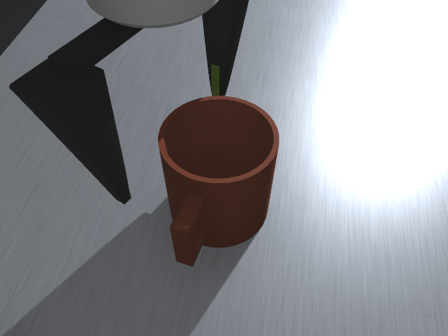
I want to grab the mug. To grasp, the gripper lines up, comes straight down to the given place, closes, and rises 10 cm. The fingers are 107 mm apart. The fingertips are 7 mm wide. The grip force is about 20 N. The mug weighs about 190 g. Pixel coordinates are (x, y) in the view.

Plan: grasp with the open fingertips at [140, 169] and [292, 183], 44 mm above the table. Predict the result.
It's held firmly, and lifts cleanly.
